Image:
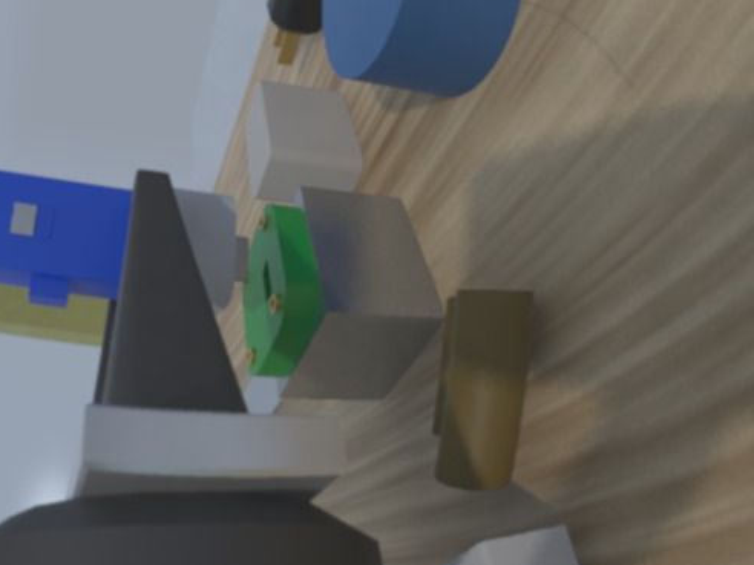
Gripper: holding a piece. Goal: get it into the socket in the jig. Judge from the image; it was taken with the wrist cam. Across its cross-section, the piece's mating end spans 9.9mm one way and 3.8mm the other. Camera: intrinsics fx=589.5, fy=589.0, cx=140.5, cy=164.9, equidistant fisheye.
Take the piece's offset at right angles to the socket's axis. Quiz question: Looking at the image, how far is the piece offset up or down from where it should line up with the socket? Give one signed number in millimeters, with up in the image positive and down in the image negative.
+3.9 mm
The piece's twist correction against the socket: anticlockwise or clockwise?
The twist correction is anticlockwise.
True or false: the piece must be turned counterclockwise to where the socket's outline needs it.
True
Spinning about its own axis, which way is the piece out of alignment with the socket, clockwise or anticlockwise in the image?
It's out clockwise.
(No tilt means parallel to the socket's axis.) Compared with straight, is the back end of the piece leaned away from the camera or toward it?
Toward the camera
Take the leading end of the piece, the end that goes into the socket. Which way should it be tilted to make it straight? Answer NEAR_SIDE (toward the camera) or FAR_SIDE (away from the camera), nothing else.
NEAR_SIDE
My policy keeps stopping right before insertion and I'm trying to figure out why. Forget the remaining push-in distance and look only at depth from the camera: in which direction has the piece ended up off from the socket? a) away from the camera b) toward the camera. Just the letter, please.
b
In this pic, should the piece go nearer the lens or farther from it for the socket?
Farther
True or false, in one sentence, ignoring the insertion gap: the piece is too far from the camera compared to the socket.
False, it is not too far from the camera.
